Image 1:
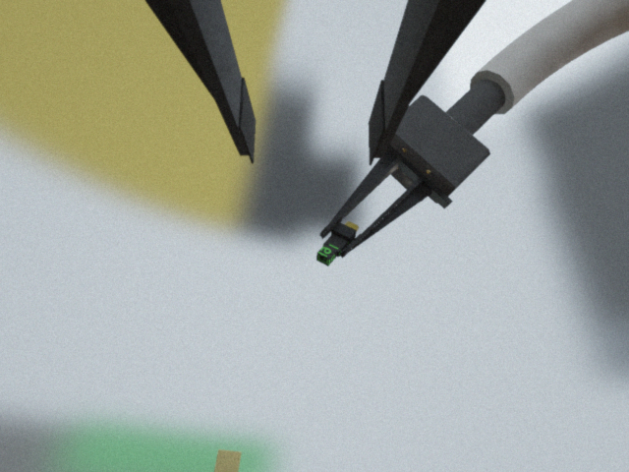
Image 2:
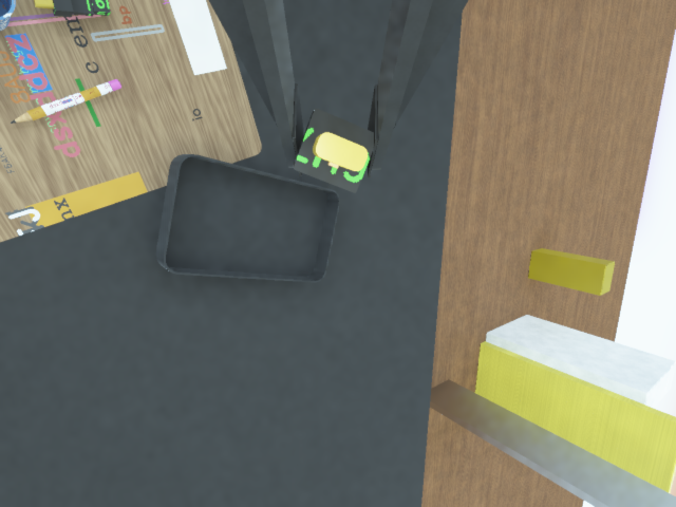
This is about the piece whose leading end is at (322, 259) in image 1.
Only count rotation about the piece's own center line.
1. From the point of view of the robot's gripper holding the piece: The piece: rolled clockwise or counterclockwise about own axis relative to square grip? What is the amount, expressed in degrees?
clockwise, 20°
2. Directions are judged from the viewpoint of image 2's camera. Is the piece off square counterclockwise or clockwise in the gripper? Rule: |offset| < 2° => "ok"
clockwise
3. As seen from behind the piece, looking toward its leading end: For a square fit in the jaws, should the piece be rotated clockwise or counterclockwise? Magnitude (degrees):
counterclockwise, 20°
